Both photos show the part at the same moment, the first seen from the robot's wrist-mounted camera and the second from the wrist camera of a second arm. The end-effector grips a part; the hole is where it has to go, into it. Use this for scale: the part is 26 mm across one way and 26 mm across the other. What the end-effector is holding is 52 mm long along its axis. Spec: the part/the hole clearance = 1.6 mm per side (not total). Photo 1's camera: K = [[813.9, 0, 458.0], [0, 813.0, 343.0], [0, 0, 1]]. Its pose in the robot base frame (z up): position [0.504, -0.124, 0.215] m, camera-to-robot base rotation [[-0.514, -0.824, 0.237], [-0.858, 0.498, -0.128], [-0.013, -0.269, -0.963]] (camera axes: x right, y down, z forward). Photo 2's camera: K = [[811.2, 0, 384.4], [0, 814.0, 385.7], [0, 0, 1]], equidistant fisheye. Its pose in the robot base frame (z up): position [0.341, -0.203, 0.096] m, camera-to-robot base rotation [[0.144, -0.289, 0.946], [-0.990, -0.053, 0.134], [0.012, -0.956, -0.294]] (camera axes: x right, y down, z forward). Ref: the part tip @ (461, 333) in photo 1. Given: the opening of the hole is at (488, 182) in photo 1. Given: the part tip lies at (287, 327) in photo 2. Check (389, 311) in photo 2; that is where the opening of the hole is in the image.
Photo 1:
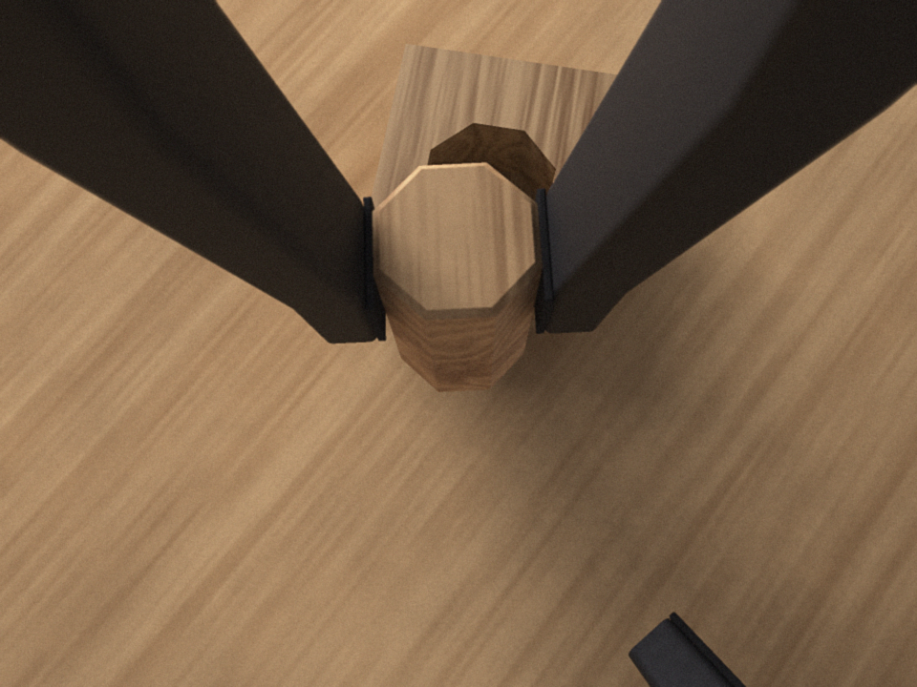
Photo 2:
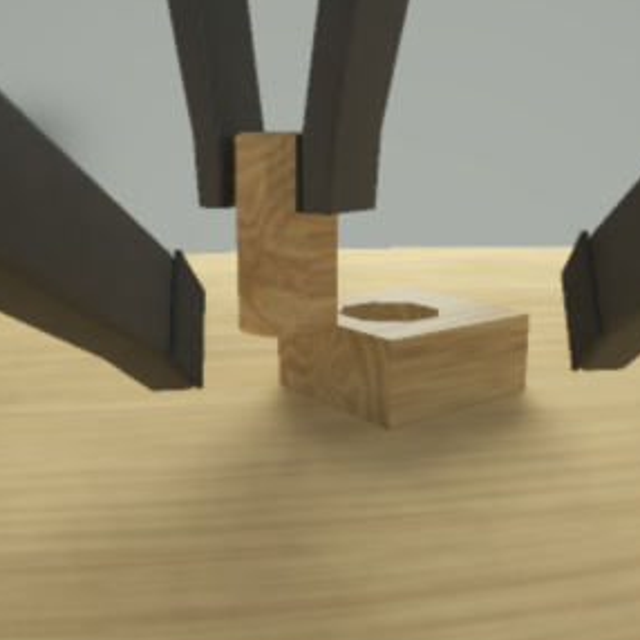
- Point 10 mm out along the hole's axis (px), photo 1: (489, 161)
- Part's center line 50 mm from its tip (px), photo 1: (456, 240)
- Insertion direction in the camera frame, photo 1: [0.01, 0.27, 0.96]
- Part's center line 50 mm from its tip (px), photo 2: (286, 139)
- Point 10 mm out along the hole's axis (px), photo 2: (389, 277)
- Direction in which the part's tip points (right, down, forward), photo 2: [-0.01, 0.96, 0.28]
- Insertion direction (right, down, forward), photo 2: [-0.01, 0.96, 0.29]
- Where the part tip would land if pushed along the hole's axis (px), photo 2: (287, 328)
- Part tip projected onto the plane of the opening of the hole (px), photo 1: (461, 333)

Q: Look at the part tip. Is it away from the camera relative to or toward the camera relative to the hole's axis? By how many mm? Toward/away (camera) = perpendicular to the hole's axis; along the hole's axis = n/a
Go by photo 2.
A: Toward, 22.3 mm

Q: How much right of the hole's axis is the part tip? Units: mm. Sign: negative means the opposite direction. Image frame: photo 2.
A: -28.6

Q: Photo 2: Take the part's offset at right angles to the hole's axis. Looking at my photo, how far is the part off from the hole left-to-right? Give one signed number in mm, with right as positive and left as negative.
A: -28.6 mm

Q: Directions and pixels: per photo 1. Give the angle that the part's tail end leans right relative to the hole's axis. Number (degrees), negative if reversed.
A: 0
